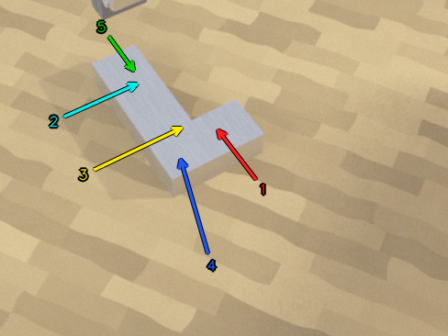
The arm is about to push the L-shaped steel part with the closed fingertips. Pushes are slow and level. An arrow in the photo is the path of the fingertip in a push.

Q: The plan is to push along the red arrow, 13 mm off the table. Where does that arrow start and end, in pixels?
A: From [255, 178] to [218, 130]

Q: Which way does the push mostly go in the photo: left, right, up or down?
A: up

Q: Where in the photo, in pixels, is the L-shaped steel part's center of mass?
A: [170, 122]

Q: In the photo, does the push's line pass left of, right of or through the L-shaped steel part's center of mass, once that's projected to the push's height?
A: Right of it

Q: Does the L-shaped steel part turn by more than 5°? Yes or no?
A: Yes
